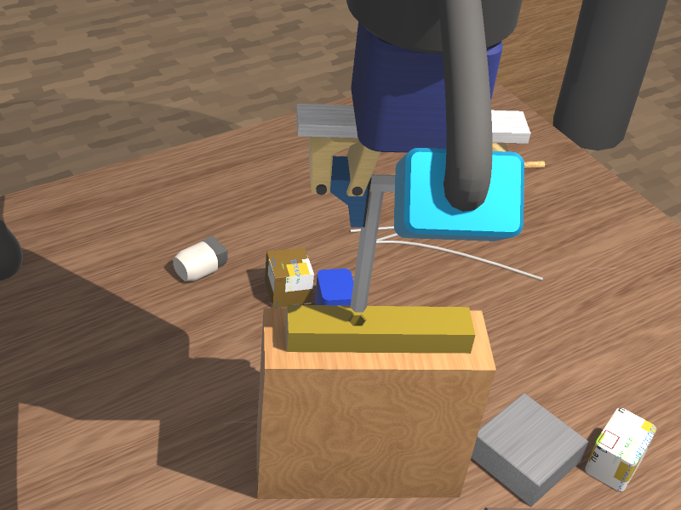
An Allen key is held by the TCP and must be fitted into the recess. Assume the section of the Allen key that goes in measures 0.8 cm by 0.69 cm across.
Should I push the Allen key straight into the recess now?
Yes. It's lined up and straight, so slide it straight in.
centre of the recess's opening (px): (356, 319)
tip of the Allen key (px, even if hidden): (358, 307)
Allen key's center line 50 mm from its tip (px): (369, 229)
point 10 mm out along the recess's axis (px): (358, 305)
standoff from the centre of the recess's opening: 8.1 mm
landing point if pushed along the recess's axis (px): (356, 319)
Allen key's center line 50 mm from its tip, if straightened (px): (369, 229)
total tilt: 0°
